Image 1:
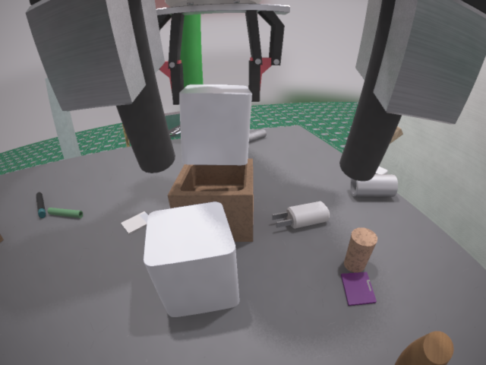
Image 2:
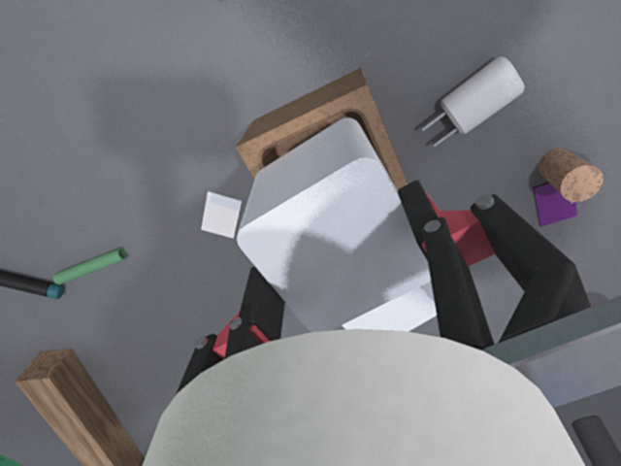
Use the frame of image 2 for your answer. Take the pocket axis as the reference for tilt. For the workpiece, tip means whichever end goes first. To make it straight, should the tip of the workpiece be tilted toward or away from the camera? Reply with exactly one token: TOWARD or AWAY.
TOWARD
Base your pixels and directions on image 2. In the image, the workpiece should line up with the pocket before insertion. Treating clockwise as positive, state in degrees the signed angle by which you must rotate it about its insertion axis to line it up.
+6°
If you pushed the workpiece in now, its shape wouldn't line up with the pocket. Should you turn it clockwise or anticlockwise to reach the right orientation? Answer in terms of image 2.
Turn it clockwise.
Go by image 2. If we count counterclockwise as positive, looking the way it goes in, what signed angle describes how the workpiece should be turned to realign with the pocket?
-6°
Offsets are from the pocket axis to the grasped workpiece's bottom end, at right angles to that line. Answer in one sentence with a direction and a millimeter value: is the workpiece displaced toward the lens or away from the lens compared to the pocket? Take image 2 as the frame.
It is displaced 2.6 mm toward the lens.
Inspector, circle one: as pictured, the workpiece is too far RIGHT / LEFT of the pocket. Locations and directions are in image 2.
Right
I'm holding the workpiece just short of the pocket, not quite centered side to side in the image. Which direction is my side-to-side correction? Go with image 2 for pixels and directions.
Leftward.
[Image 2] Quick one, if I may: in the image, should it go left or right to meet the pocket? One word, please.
left
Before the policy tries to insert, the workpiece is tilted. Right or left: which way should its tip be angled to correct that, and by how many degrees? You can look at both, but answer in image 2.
Right, 4 degrees
